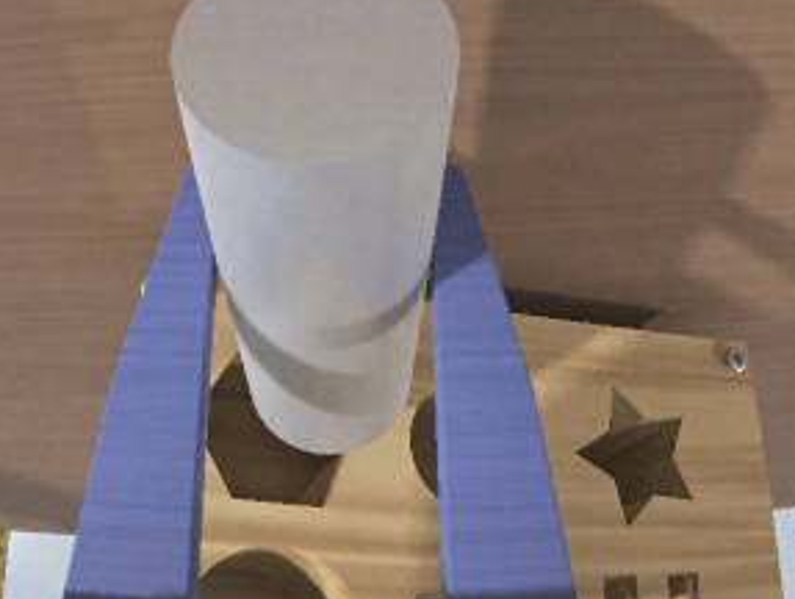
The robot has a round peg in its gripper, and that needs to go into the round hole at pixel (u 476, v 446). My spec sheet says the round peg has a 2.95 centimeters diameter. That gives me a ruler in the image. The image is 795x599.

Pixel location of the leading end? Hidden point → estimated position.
[330, 377]
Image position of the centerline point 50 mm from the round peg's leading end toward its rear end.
[323, 246]
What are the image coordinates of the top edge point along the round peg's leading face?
[330, 306]
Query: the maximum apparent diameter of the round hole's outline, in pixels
142 px
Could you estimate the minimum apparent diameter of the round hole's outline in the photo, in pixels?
123 px
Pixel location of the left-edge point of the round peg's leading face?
[250, 377]
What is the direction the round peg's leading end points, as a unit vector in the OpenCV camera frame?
[0.00, 0.57, 0.82]
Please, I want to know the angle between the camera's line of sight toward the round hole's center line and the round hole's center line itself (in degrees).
32 degrees
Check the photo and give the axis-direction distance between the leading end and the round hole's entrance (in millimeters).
13.0 mm
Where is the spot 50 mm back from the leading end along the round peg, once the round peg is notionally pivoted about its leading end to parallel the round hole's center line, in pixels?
[445, 261]
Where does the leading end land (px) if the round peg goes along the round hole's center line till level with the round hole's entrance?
[308, 399]
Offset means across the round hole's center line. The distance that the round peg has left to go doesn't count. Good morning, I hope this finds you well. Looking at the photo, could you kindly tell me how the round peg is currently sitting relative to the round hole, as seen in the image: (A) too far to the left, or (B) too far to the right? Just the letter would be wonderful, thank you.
A
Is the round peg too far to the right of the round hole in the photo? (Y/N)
N
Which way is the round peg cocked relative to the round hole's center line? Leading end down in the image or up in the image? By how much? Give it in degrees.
down, 1 degree
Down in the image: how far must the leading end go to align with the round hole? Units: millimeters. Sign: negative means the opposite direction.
6.5
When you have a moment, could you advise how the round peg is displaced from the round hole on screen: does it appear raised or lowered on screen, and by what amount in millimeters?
Raised, 6.5 mm
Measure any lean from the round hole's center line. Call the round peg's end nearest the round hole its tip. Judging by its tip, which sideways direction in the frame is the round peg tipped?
Right
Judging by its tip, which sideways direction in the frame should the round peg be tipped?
Left
